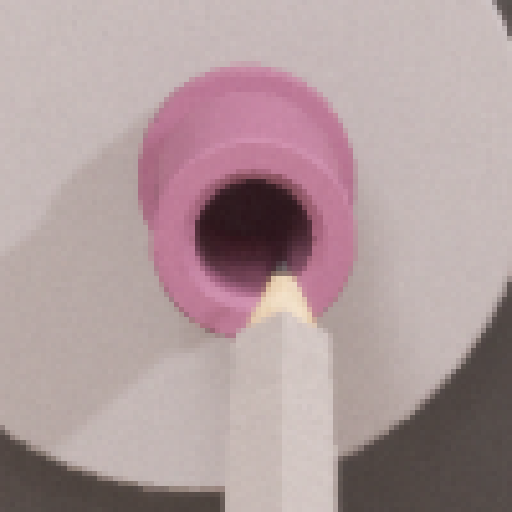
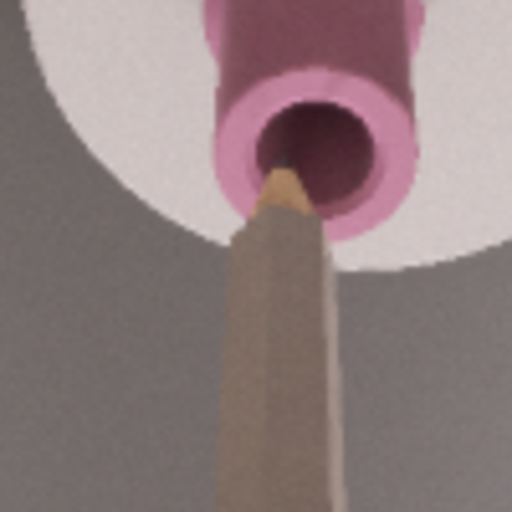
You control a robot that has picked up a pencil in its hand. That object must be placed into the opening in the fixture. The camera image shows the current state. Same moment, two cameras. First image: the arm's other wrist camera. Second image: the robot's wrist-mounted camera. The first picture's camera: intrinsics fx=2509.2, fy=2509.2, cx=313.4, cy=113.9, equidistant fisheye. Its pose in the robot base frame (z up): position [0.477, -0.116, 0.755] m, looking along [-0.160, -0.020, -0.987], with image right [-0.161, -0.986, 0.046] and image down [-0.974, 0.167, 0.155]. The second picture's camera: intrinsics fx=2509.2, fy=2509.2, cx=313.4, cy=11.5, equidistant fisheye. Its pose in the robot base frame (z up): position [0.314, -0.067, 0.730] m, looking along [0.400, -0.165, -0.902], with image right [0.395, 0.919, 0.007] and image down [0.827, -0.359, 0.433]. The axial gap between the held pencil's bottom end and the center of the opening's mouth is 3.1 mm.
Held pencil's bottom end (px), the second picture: (283, 161)
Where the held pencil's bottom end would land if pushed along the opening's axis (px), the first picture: (281, 262)
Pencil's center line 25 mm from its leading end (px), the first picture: (281, 368)
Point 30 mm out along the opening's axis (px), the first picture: (261, 311)
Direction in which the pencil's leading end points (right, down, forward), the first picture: [-0.01, -0.29, 0.96]
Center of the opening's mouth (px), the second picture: (315, 158)
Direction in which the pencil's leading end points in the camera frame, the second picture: [-0.01, -0.29, 0.96]
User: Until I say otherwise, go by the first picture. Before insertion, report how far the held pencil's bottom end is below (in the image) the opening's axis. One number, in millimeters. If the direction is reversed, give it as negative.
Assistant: 2.1
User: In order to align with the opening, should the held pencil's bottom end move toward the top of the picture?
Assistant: Yes
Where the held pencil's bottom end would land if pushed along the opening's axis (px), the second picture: (283, 146)
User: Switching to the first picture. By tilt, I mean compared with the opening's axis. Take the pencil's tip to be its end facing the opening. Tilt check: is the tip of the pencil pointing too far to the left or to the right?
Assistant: right
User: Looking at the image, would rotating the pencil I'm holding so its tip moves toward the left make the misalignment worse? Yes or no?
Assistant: No
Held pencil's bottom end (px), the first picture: (282, 268)
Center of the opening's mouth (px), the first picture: (253, 241)
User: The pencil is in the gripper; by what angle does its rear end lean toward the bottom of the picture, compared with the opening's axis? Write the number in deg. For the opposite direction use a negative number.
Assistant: 8.2
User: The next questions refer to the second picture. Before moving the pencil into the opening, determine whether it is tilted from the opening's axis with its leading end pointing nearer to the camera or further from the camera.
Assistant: Further
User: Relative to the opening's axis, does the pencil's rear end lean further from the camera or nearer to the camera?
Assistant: Nearer
